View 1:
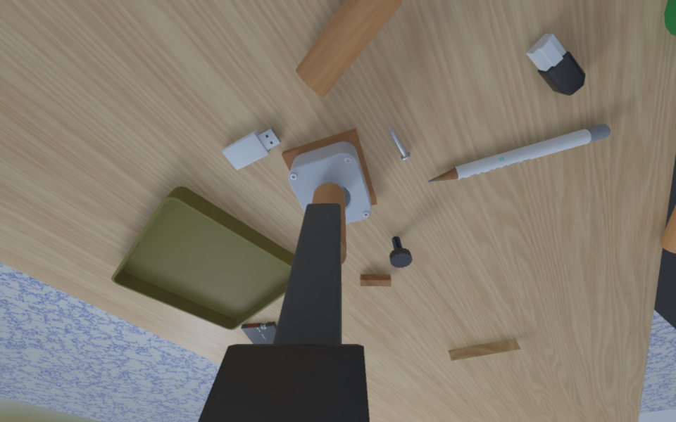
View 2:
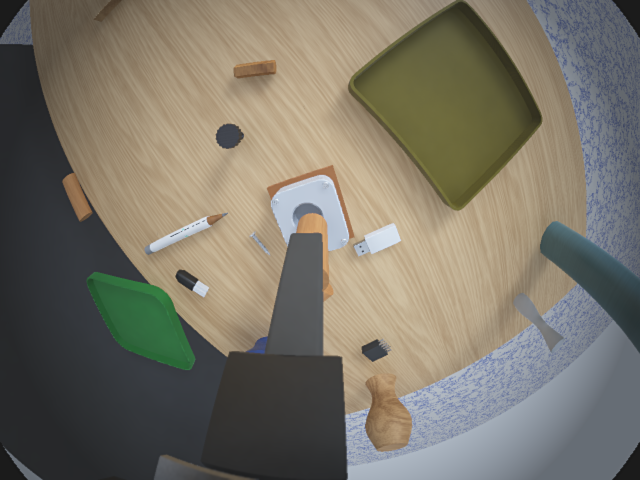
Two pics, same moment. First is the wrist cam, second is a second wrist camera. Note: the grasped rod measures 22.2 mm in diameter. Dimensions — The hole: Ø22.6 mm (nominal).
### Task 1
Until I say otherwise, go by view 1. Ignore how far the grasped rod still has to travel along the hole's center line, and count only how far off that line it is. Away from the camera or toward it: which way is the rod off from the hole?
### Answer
toward
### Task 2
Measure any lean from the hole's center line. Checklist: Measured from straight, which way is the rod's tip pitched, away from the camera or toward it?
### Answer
The tip is pitched 5.9° away from the camera.
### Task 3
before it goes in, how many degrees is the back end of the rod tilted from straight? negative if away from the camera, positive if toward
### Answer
+5.9°
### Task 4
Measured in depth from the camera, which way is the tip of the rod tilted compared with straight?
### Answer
Away from the camera
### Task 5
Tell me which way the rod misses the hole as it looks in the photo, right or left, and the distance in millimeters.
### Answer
Left, 4.5 millimeters
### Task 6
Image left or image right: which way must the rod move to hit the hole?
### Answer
Image right
